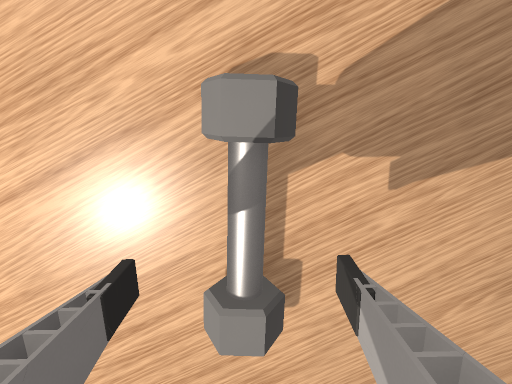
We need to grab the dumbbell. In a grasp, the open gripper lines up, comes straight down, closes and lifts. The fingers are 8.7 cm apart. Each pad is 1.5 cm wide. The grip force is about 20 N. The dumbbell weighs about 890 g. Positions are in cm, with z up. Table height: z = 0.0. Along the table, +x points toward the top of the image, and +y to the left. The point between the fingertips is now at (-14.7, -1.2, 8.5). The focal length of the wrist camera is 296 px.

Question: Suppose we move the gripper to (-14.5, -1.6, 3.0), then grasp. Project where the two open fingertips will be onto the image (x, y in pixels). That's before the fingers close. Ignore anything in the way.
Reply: (178, 228) and (319, 225)

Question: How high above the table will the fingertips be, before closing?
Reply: 3.0 cm

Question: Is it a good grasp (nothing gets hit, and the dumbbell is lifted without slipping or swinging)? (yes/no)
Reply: no

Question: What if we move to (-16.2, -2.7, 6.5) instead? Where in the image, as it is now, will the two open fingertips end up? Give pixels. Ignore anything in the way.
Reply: (183, 284) and (352, 281)

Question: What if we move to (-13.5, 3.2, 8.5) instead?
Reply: (31, 252) and (233, 248)
